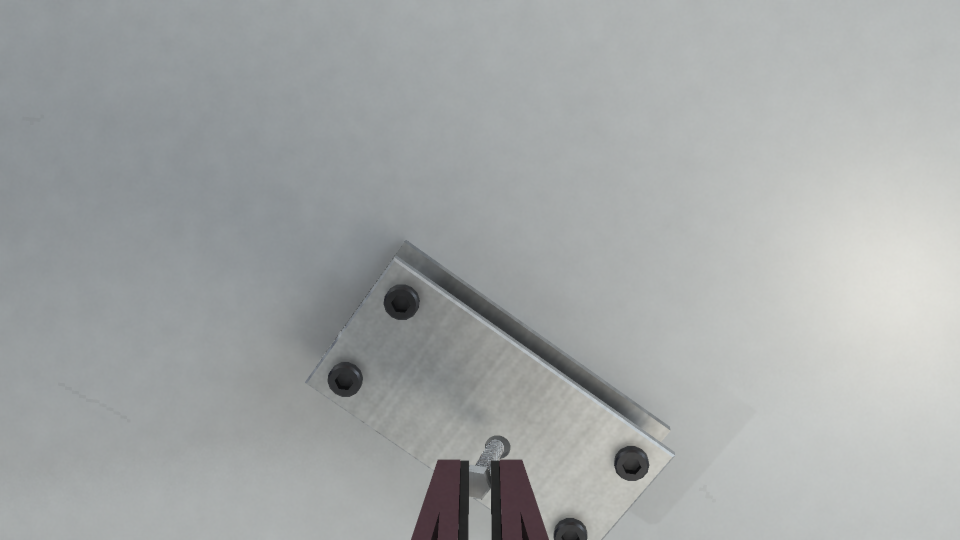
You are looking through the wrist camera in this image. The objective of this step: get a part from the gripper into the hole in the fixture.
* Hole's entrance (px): [497, 447]
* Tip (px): [495, 447]
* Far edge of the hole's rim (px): [495, 458]
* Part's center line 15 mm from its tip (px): [478, 478]
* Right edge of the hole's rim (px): [510, 449]
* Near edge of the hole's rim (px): [499, 435]
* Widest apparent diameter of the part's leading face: 18 px
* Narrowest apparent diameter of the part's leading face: 16 px
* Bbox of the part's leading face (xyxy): [487, 439, 504, 455]
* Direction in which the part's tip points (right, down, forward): [0.20, -0.16, 0.97]
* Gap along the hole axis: 7.1 mm
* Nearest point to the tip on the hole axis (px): [494, 465]
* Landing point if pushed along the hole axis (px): [498, 430]
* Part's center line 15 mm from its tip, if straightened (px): [488, 488]
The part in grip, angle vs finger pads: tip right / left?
Right
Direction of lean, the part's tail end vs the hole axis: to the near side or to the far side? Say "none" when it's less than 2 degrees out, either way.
Near side
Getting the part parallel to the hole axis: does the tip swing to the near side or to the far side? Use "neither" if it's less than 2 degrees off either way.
Near side
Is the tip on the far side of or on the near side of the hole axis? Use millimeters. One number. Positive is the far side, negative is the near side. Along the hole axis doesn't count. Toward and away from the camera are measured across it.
-3.3
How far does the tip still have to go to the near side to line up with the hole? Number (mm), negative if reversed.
-3.3
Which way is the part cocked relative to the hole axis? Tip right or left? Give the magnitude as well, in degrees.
Right, 7.1 degrees
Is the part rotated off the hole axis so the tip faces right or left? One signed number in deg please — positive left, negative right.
-7.1
